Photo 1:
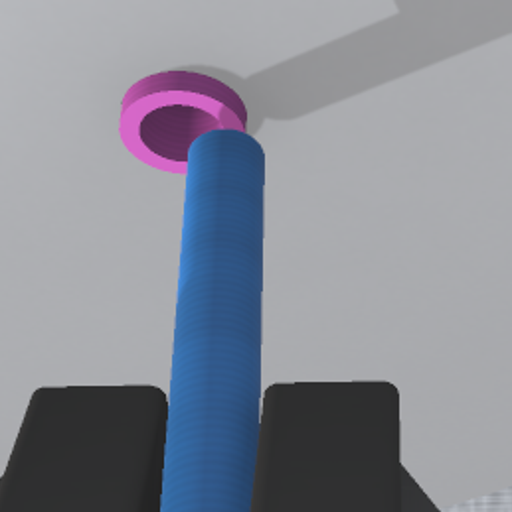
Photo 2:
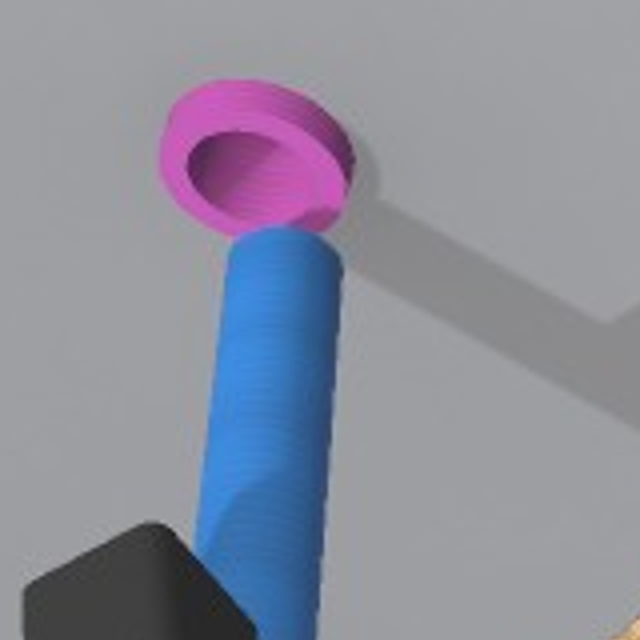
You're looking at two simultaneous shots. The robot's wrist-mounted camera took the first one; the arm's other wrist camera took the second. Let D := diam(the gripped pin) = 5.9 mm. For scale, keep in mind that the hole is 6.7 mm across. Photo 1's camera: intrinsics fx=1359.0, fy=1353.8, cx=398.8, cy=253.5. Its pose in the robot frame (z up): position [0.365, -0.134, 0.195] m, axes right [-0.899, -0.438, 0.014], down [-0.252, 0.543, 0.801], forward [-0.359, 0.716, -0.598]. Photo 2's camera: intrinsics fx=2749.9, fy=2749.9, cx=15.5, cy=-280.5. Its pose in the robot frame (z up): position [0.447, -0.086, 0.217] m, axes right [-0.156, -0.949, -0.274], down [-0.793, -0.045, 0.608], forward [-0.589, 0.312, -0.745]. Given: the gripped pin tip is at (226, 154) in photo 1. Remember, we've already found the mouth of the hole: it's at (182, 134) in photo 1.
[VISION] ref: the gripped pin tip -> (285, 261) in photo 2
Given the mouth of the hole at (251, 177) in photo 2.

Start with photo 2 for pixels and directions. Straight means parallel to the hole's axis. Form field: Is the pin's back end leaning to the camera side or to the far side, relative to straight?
The back end leans 3° to the camera side.
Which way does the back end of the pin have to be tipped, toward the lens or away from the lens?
Away from the lens
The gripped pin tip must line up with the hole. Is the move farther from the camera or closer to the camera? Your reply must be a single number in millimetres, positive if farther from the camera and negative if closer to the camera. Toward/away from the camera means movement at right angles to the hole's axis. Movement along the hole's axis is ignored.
-2.4
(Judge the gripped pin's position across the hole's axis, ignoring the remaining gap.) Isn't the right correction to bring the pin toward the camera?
Yes
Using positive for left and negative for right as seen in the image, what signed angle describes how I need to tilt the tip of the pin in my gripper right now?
-7°
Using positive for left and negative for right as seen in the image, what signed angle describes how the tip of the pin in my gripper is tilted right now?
7°
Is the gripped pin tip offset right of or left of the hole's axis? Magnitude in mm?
2.8 mm right
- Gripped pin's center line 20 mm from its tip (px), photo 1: (217, 353)
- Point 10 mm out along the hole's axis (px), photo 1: (171, 234)
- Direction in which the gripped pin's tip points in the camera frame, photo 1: [-0.06, -0.72, 0.69]
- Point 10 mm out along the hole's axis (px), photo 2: (207, 330)
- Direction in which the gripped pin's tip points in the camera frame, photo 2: [0.15, -0.59, 0.79]
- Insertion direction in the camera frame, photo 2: [0.27, -0.61, 0.75]
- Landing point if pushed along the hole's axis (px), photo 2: (295, 223)
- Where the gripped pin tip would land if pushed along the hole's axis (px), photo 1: (228, 129)
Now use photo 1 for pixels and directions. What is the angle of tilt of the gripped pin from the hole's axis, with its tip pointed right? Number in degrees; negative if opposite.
-1
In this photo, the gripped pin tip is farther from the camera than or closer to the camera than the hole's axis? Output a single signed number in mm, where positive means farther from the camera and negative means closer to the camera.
-1.1
